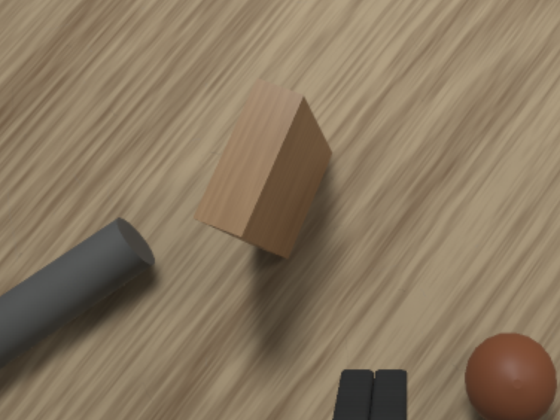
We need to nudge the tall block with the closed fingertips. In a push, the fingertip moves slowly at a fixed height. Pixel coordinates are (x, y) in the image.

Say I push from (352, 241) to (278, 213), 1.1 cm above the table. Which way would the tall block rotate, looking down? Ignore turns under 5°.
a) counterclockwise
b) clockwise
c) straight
b
